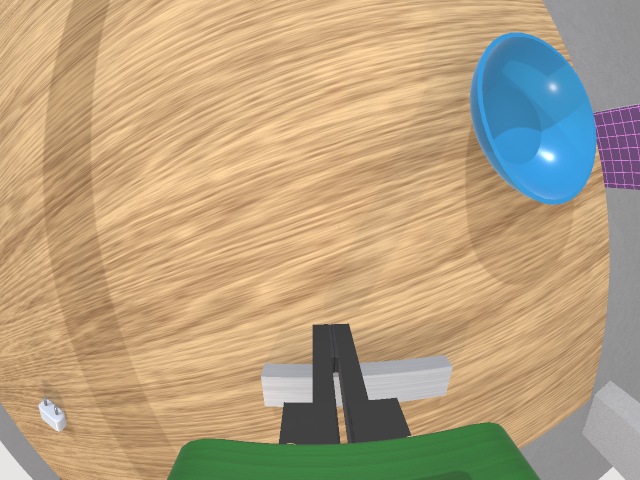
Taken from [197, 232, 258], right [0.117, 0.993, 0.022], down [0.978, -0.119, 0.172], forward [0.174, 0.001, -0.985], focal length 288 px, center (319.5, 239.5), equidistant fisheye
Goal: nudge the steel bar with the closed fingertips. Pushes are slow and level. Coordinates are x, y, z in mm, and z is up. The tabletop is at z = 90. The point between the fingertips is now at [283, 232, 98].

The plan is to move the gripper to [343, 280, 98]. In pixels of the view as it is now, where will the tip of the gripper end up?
[404, 391]

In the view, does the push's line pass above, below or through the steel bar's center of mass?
Above it

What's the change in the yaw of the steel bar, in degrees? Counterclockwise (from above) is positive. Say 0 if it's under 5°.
-18

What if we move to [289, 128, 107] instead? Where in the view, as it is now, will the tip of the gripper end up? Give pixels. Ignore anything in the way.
[174, 355]

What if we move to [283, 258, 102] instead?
[373, 328]

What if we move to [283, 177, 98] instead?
[243, 339]
